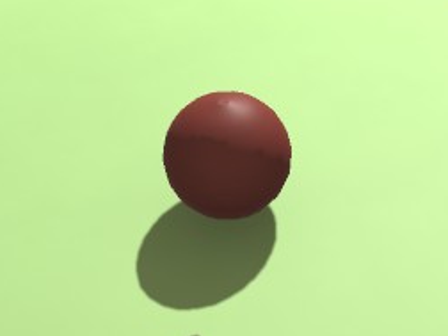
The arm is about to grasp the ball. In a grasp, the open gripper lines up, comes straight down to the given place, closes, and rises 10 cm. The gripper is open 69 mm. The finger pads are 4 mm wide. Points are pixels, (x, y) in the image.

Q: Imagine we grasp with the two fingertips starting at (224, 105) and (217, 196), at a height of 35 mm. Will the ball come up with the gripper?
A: Yes.
